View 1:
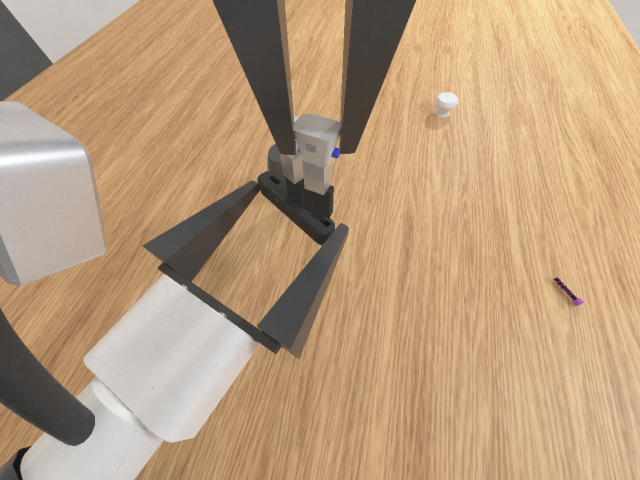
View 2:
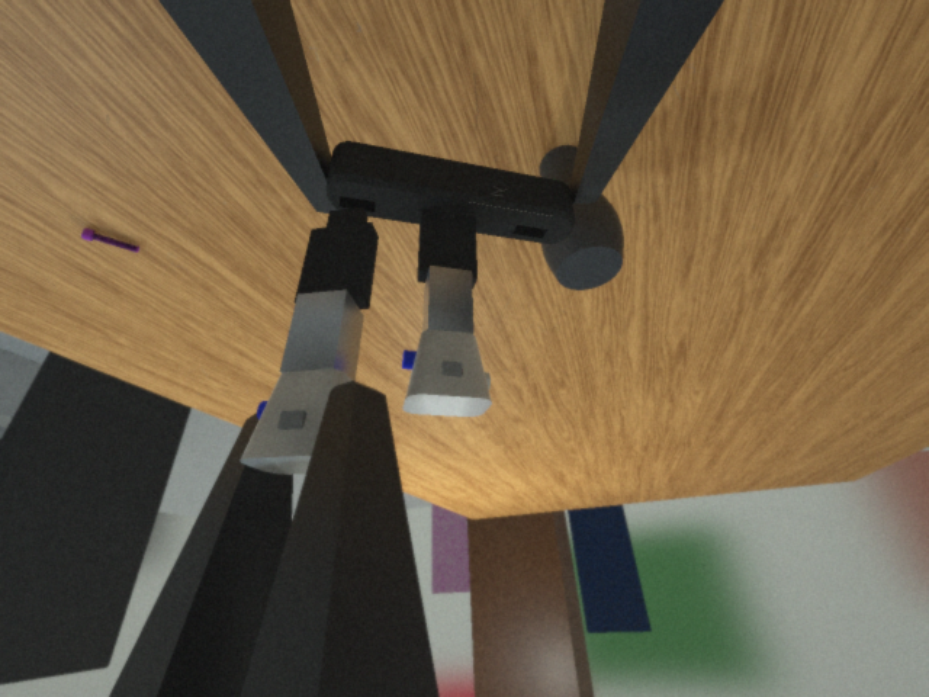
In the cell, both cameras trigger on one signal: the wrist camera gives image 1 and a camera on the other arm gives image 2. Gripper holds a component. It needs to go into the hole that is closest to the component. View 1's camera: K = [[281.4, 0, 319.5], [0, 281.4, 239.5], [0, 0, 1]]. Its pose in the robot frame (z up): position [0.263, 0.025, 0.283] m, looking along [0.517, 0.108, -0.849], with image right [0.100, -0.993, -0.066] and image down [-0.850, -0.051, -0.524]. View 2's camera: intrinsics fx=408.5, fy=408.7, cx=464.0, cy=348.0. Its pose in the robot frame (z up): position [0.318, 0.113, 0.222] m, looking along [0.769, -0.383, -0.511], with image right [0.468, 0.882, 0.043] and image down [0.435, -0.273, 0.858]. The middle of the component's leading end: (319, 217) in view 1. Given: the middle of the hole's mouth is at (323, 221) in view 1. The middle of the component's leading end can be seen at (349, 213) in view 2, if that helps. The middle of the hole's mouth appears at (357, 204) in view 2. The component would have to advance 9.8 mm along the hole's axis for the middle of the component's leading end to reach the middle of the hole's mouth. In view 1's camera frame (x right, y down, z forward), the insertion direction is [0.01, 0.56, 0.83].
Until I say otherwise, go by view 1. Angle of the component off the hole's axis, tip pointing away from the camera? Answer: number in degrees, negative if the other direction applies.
2

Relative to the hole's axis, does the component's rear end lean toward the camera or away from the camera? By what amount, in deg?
Toward, 2 degrees

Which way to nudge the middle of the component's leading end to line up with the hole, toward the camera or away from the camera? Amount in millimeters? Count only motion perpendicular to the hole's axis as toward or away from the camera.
Away, 5 mm

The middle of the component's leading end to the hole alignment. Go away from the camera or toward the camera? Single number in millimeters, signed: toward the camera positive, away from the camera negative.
-5

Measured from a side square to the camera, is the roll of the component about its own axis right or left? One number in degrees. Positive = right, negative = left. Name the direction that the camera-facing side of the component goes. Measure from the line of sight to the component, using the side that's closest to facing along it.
-26

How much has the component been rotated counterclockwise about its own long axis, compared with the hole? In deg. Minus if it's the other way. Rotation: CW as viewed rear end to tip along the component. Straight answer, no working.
22

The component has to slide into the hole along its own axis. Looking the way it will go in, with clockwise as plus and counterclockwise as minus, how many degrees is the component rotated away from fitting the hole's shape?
-22°

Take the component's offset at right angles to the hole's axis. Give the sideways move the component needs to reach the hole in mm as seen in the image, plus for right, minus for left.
+3 mm

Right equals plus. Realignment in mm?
3 mm

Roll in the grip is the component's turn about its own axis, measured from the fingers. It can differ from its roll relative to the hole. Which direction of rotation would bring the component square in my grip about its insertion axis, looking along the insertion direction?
Counterclockwise

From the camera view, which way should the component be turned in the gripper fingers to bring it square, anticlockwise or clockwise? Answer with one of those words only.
anticlockwise

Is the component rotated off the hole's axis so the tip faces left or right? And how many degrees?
0 degrees
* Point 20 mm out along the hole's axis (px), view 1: (323, 202)
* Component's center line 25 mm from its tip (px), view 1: (318, 193)
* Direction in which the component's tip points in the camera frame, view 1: [0.01, 0.53, 0.85]
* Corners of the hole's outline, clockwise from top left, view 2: (338, 195), (375, 201), (374, 212), (339, 206)
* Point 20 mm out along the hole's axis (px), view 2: (349, 253)
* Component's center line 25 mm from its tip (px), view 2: (336, 281)
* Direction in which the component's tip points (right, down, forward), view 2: [0.00, -0.88, 0.48]
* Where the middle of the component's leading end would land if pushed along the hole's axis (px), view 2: (352, 189)
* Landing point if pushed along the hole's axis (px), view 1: (319, 226)

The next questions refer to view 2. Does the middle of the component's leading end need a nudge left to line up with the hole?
No
